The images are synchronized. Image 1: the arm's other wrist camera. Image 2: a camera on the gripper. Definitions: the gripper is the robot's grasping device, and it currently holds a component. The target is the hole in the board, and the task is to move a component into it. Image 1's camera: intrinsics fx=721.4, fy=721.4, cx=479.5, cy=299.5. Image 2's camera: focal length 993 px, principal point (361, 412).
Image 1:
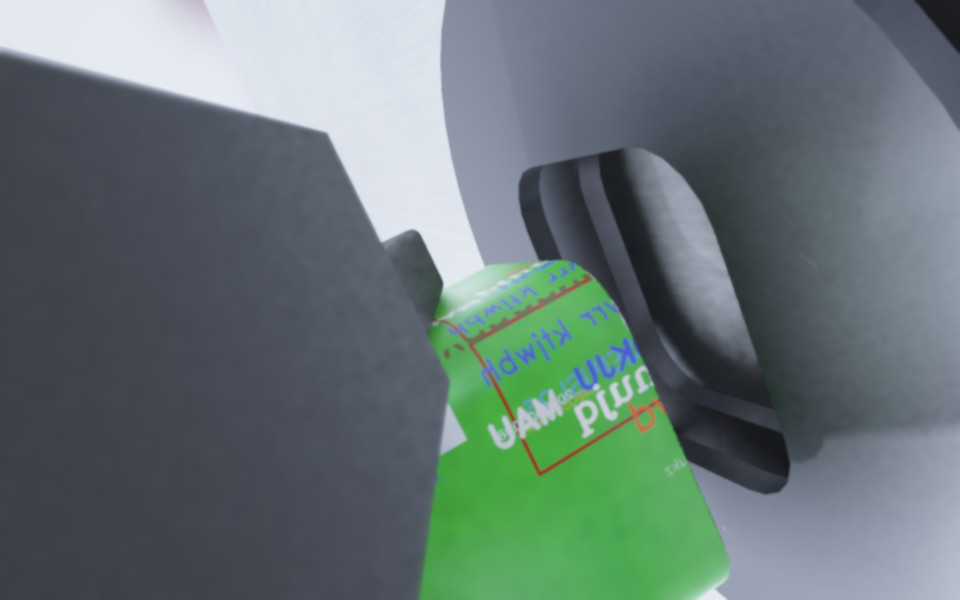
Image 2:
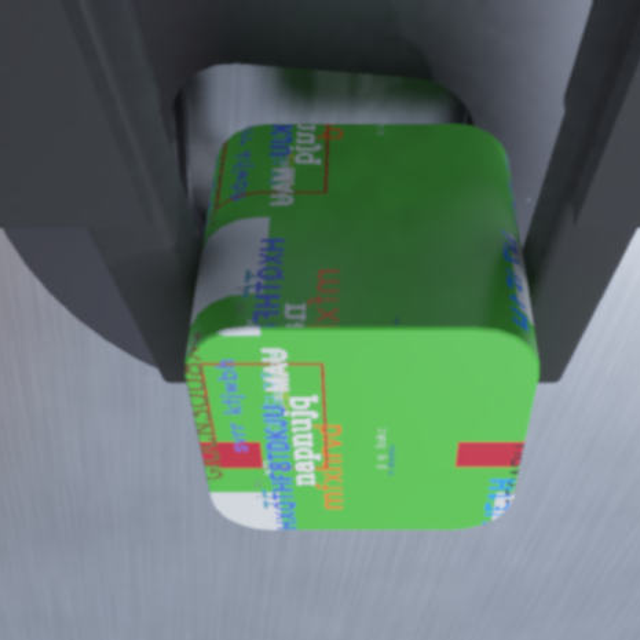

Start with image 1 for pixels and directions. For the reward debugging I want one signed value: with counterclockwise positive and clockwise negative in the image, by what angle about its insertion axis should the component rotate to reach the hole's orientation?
-4°

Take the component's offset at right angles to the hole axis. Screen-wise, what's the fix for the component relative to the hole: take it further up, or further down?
Take it further up on the screen.

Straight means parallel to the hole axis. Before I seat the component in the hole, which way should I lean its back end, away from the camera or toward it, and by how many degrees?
Toward the camera, by 2 degrees.

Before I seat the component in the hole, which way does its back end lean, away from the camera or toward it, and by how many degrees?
Away from the camera, by 2 degrees.

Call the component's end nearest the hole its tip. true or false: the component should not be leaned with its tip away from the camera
false
